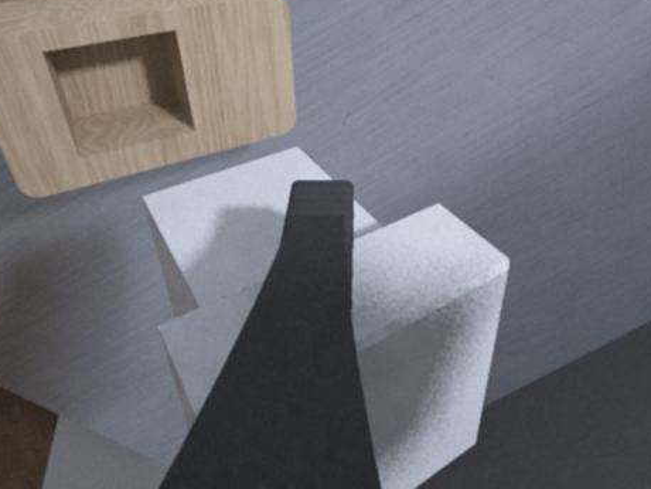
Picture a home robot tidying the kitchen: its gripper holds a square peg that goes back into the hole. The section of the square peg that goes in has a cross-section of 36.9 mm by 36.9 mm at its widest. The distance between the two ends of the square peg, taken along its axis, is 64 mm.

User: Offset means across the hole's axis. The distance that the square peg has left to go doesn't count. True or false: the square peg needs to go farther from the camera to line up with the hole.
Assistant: False
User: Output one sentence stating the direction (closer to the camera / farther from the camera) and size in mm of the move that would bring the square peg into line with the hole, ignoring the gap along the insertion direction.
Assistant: Move it 5.4 mm closer to the camera.
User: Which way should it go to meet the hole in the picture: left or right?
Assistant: Left
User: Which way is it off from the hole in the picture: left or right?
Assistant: Right
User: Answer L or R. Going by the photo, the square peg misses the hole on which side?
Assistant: R
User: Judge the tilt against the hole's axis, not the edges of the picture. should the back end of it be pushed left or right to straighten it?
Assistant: left
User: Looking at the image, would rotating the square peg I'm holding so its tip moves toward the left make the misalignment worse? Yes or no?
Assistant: Yes
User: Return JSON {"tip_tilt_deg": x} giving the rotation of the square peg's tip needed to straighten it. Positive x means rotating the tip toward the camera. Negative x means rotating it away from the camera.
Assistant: {"tip_tilt_deg": 2}
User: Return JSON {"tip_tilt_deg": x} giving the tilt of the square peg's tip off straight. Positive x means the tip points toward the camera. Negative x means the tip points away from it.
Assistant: {"tip_tilt_deg": -2}
